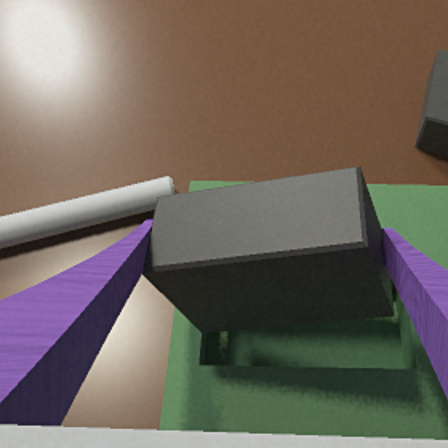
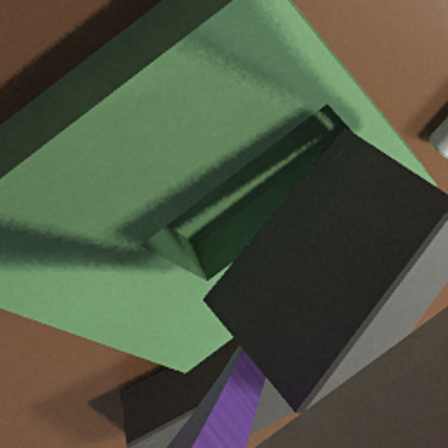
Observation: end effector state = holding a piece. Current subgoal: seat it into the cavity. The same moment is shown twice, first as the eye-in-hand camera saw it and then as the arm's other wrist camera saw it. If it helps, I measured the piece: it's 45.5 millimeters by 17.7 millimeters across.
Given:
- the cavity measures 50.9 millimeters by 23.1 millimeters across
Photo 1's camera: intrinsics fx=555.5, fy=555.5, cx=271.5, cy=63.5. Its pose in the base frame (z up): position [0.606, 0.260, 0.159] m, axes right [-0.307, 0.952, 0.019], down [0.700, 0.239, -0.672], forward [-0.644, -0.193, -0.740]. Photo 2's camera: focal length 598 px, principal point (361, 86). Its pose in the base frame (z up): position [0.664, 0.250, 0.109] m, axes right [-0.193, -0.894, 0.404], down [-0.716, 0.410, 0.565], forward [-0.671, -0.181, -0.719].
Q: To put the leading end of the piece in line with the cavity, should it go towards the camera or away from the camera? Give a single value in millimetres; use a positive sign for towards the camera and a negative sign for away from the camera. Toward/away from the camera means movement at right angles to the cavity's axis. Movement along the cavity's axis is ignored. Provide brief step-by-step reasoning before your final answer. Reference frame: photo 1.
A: Photo 1: leading end at (295, 288), cavity at (306, 315)
Photo 2: leading end at (294, 223), cavity at (263, 198)
Let g be the gap along the axis, d the offset away from photo 1's camera, and s the offset to the right in photo 1
s ≈ -3.7 mm
In photo 1 it looks 5.2 mm out along the axis: 0.32 g + 0.95 d + 0.04 s = 5.2
In photo 2 it looks 7.9 mm out along the axis: 0.75 g + 0.65 d + 0.11 s = 7.9
Solving: g = 8.8 mm, d = 2.7 mm
Answer: 2.7
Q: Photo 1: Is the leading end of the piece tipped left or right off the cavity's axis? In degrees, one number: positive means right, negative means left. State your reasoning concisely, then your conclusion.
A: Leading end at (295, 288)
30 mm back along its center line: (255, 224)
If it were straight, that would be at (302, 231)
The difference has a component of 48.7 px left
At about 4.96 px/mm, that's 48.7 / 4.96 = 9.8 mm
Its rear end leans asin(9.8 / 30) = 19° that way, so its leading end points right
Answer: 19
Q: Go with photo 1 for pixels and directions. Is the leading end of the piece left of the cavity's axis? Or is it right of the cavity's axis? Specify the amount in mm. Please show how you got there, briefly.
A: Leading end at (295, 288), cavity at (306, 315)
Gap along the axis ≈ 8.8 mm
Pushed straight in, it lands at (293, 301)
Its miss has a component of 15.1 px left
Scale that way ≈ 4.05 px/mm
Offset = 15.1 / 4.05 = 3.7 mm
Answer: 3.7 mm left
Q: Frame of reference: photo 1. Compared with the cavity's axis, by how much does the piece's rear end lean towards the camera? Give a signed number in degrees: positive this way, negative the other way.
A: -1
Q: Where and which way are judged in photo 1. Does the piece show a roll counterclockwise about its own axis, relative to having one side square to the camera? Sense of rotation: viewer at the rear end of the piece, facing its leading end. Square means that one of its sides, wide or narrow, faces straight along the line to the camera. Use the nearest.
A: no
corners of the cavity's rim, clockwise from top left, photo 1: (207, 267), (402, 270), (417, 368), (198, 365)
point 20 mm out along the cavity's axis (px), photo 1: (312, 284)
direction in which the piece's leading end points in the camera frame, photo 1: [0.30, 0.70, 0.65]
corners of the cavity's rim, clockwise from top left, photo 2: (140, 245), (327, 103), (374, 155), (207, 281)
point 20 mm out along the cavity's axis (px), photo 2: (291, 266)
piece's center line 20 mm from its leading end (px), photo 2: (354, 276)
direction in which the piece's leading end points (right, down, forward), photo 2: [-0.67, -0.38, 0.64]
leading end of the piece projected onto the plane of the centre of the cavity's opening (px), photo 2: (282, 196)
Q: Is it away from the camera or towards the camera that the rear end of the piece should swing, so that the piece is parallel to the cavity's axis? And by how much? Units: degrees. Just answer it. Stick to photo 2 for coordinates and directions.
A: 2° away
